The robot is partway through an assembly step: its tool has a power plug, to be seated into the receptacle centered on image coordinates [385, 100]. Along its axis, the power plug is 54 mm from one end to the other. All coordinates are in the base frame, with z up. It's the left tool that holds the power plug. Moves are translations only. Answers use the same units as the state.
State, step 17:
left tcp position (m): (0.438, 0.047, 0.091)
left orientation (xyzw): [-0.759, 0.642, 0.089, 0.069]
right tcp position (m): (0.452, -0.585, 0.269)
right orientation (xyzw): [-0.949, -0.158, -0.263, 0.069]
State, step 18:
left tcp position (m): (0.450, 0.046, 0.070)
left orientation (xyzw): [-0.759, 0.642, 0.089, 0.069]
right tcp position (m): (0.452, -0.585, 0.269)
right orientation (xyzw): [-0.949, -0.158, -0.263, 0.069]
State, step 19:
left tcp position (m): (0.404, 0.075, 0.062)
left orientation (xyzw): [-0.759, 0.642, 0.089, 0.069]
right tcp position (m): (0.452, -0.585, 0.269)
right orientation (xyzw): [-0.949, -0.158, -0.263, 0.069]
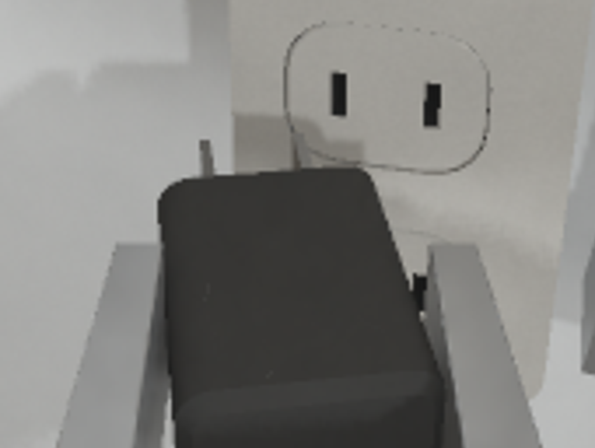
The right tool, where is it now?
(0.452, -0.585, 0.269)

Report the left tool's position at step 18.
(0.450, 0.046, 0.070)

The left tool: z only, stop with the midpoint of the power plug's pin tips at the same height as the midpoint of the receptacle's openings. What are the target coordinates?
(0.404, 0.075, 0.057)
